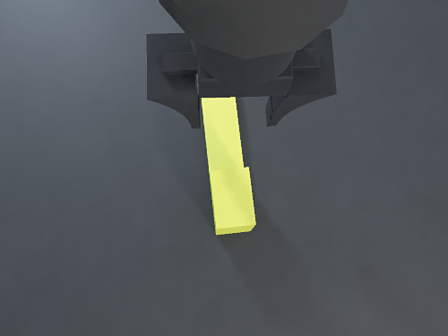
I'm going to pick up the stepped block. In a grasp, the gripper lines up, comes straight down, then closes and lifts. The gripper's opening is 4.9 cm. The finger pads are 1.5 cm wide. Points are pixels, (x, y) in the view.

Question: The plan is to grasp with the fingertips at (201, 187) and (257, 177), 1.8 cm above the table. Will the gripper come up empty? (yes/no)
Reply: no
